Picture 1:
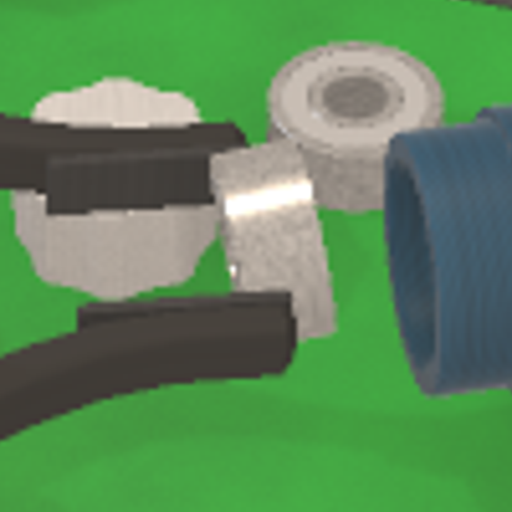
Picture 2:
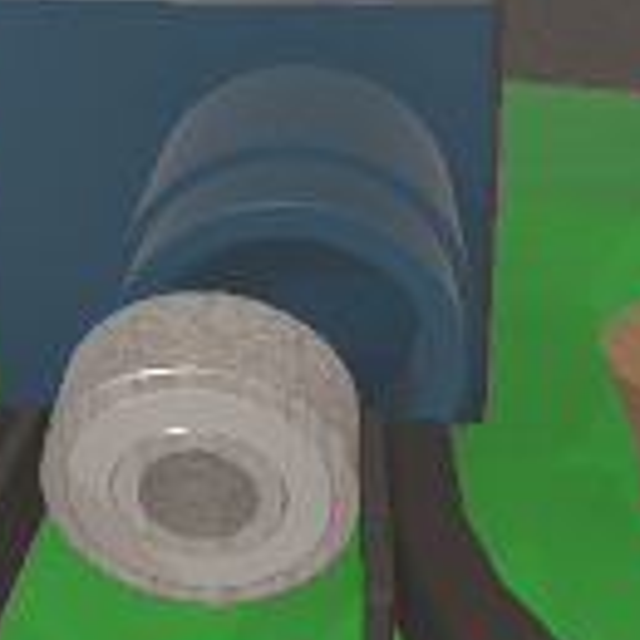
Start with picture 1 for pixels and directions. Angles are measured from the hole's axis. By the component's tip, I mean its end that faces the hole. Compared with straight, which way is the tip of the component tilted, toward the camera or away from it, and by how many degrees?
Toward the camera, 4°
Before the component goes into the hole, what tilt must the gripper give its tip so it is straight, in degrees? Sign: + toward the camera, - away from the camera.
-4°
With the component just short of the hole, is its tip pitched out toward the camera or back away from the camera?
Out toward the camera
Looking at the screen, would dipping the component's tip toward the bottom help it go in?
Yes
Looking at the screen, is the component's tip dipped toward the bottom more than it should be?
No
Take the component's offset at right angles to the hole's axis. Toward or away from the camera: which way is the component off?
Away from the camera
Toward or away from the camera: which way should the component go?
Toward the camera
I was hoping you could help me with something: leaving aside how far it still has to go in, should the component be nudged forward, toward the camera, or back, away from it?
forward
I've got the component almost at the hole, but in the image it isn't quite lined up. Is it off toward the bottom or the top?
top
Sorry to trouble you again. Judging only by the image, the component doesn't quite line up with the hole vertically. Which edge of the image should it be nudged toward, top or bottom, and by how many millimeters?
Bottom, 6.5 mm
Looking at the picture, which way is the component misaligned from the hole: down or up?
Up
